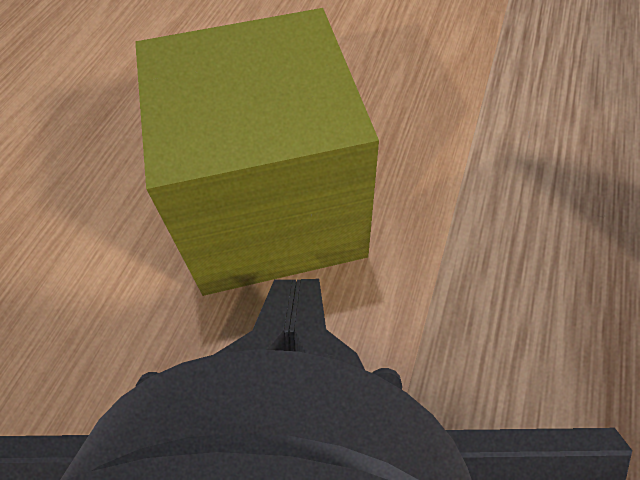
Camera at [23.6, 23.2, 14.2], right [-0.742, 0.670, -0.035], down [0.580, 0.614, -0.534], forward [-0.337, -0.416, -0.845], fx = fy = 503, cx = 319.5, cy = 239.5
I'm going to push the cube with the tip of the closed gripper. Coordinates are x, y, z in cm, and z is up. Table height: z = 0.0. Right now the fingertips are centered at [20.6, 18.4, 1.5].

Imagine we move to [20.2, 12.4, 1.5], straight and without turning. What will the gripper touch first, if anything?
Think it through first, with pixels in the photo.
Path of the gripper's tip: [298, 314] to [187, 181]
Height above the table: 1.5 cm to 1.5 cm
After 1.5 cm, a finger hits the cube at [243, 244].
Answer: The cube

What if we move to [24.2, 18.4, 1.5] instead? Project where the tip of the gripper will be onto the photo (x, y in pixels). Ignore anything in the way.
[188, 405]

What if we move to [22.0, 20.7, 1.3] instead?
[317, 414]
